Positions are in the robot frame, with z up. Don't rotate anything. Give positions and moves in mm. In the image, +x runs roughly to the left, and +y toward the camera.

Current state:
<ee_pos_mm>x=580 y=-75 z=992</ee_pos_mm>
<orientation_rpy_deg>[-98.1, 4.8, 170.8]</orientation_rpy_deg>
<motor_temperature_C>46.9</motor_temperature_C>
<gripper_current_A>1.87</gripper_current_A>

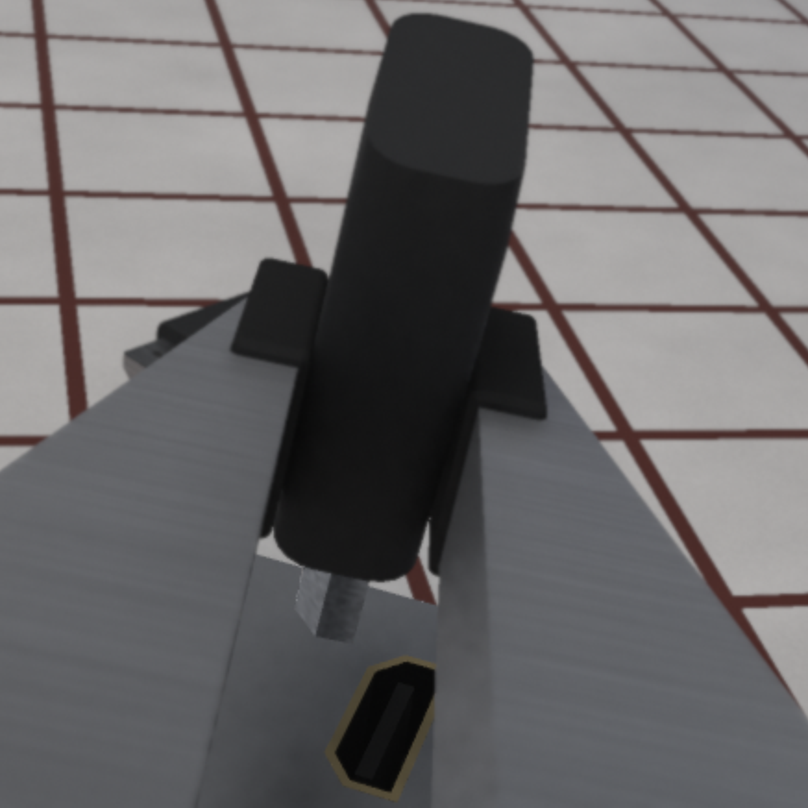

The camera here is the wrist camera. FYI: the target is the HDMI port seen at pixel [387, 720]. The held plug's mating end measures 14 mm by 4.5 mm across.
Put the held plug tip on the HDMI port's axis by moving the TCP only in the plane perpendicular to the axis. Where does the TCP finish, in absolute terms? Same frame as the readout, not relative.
x=575 y=-73 z=992

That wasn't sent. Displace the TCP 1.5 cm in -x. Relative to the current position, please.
x=-15 y=0 z=0

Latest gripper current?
1.87 A
